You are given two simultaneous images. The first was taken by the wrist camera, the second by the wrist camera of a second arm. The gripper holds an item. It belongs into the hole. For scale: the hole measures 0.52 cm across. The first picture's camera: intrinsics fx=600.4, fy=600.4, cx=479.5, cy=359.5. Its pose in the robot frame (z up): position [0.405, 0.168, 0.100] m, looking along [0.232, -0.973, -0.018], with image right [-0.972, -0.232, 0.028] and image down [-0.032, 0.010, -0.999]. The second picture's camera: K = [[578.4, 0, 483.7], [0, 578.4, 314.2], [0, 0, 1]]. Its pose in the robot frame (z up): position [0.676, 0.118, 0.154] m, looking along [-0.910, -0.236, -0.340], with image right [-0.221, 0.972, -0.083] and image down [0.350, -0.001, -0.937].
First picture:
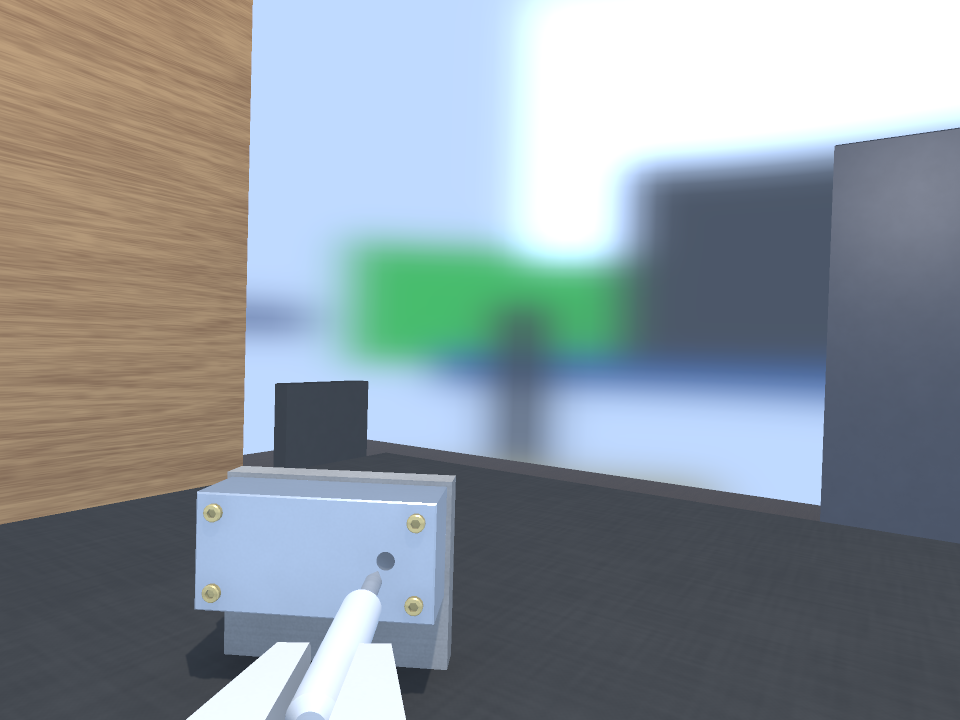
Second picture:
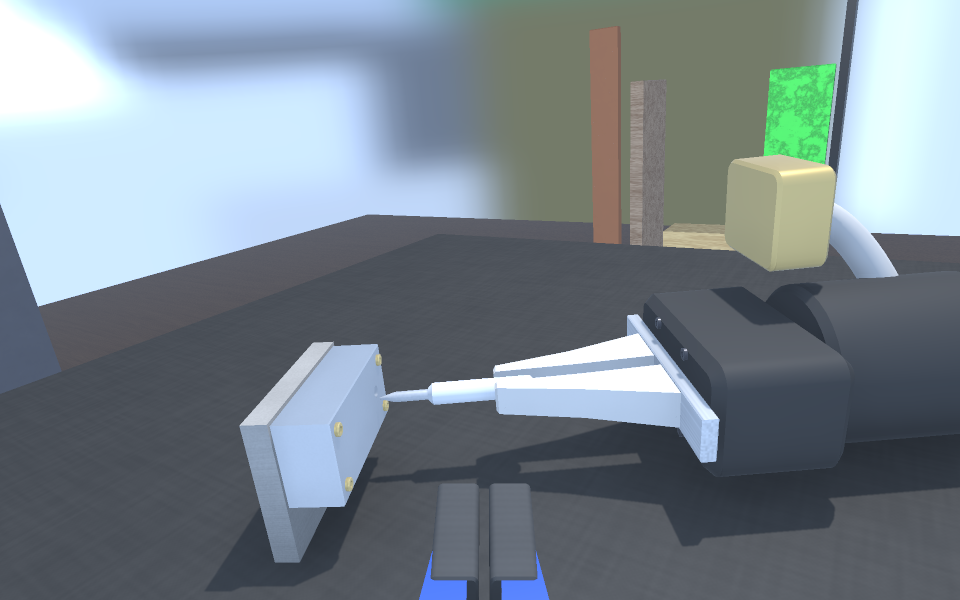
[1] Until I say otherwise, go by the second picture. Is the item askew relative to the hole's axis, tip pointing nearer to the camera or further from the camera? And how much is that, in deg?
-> Nearer, 5 degrees
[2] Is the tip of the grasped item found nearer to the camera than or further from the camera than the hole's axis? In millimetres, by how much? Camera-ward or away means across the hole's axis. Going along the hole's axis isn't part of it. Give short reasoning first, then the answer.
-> The second picture: tip at (379, 398), hole at (375, 391)
The first picture: tip at (377, 572), hole at (385, 561)
Let g be the gap along the axis, d the offset away from the second picture's camera, and s the offset downward in the second picture
s ≈ 3.1 mm
In the second picture it looks 1.6 mm out along the axis: 0.96 g + 0.28 d = 1.6
In the first picture it looks -0.1 mm across the axis (right is positive): 1.0 d + 0.09 s = -0.1
Solving: g = 1.8 mm, d = -0.4 mm
Final answer: Nearer, 0.4 mm
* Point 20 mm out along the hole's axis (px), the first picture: (366, 589)
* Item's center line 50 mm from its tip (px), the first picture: (335, 669)
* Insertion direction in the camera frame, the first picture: [0.08, -0.02, 1.00]
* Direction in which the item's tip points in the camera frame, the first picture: [-0.01, -0.02, 1.00]
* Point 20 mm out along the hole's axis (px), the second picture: (420, 389)
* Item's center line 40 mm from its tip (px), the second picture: (471, 390)
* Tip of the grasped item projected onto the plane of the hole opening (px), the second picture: (375, 398)
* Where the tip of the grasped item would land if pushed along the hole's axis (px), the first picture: (379, 570)
